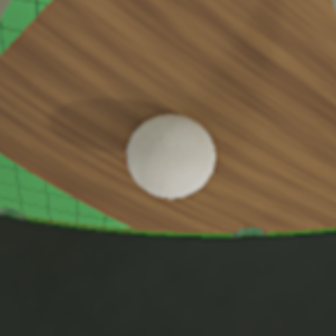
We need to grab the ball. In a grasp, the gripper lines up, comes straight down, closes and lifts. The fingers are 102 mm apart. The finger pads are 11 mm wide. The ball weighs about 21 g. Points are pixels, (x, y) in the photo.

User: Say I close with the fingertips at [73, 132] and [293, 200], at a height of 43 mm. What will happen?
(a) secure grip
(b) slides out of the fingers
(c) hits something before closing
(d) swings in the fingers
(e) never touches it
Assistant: e
